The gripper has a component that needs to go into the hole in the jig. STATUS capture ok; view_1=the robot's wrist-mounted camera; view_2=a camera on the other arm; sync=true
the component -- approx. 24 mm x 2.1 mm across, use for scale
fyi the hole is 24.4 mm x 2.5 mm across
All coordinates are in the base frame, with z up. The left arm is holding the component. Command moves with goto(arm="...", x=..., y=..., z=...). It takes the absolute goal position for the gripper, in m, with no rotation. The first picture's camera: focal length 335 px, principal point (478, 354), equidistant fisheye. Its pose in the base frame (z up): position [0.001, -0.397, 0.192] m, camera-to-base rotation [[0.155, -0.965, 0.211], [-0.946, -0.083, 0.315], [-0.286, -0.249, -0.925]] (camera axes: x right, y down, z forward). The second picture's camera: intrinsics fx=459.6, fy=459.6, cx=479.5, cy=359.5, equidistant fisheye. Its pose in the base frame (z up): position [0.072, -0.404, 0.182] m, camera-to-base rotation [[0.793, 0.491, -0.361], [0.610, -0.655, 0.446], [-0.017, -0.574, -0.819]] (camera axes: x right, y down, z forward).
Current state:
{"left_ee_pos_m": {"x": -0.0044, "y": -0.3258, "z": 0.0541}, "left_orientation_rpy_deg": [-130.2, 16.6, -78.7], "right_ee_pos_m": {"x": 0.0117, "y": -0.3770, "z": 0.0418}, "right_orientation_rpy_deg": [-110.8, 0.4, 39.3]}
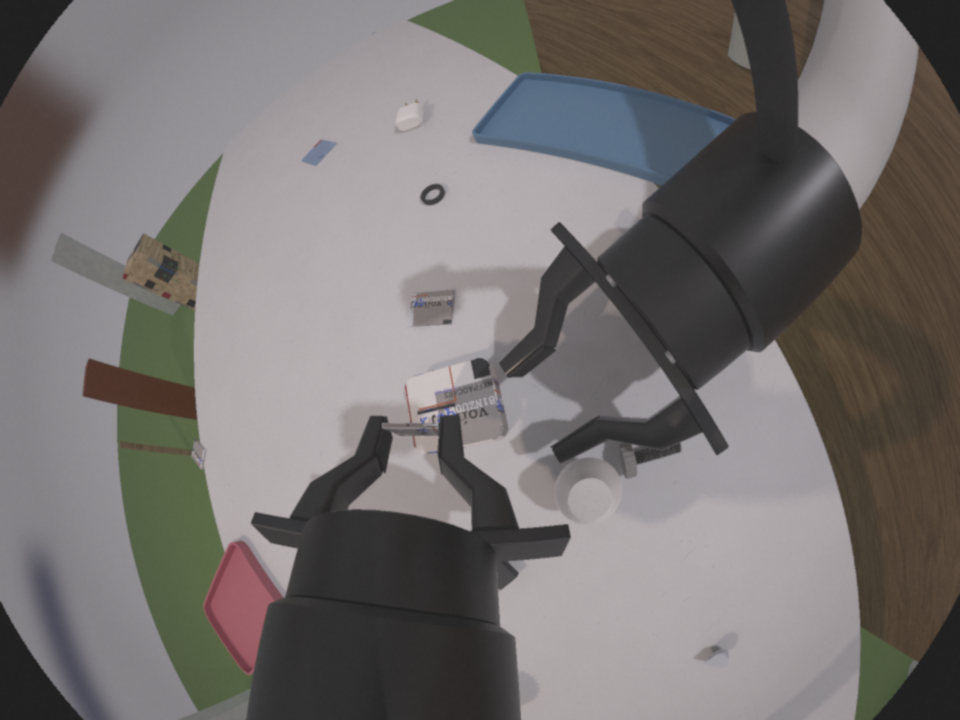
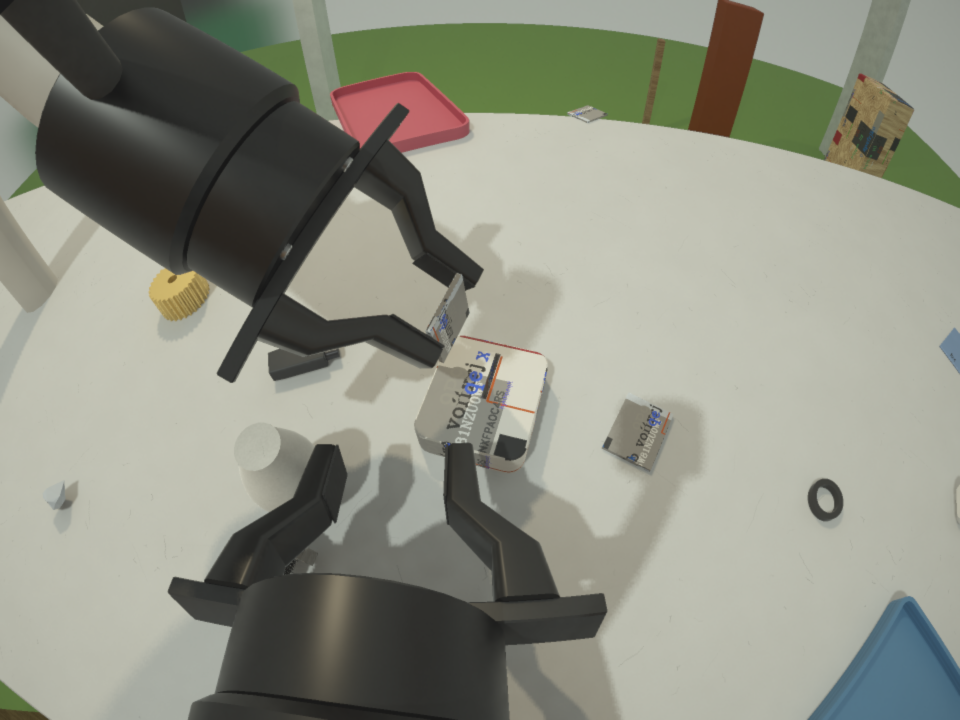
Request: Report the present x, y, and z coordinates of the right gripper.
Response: {"x": 0.0117, "y": -0.3770, "z": 0.0418}
